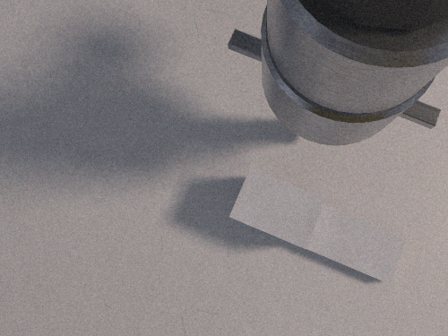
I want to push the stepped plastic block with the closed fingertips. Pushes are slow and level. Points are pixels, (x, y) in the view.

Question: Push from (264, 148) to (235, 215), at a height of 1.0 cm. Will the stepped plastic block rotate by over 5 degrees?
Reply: Yes.
